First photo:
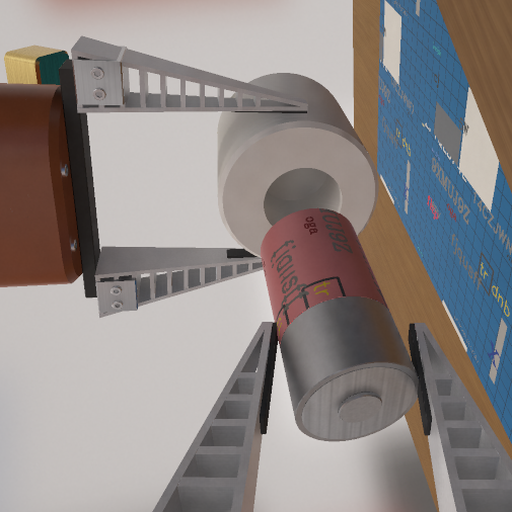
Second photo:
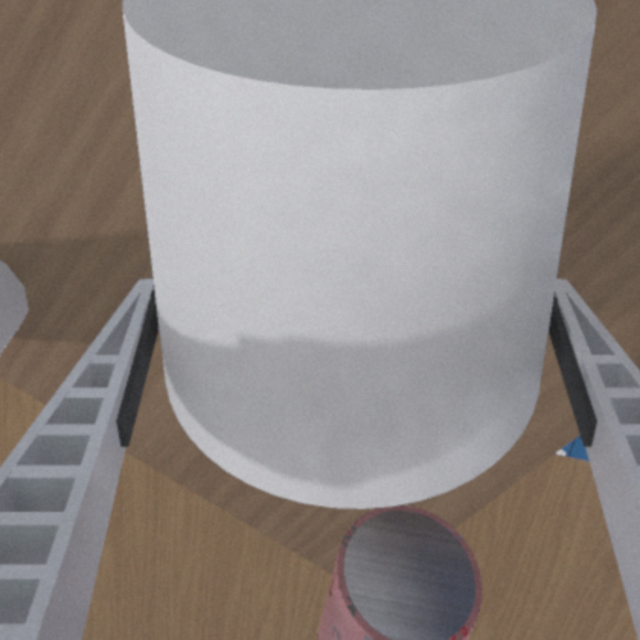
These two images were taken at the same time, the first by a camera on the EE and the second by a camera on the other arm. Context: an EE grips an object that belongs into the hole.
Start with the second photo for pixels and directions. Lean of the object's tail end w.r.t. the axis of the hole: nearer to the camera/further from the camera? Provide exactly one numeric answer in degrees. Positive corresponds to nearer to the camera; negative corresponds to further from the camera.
-3.9
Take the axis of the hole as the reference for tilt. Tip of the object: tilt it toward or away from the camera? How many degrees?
Away, 3.9°
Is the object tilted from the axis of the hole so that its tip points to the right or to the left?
Right
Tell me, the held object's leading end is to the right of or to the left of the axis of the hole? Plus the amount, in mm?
Right, 16 mm
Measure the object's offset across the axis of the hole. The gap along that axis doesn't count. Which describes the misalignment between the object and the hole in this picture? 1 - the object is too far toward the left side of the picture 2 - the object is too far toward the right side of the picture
2
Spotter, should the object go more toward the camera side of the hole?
No
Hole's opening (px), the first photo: [303, 203]
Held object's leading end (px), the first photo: [308, 246]
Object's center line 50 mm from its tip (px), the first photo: [347, 368]
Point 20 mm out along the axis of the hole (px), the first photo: [310, 226]
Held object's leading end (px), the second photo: [409, 573]
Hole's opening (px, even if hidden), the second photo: [341, 347]
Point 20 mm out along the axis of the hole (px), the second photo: [340, 419]
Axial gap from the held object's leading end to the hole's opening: 59 mm
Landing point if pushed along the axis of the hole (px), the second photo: [423, 376]
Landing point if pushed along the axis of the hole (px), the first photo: [288, 171]
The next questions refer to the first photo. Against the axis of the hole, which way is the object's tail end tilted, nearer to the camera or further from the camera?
Further
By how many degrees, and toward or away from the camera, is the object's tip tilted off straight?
8.9 degrees, toward the camera.
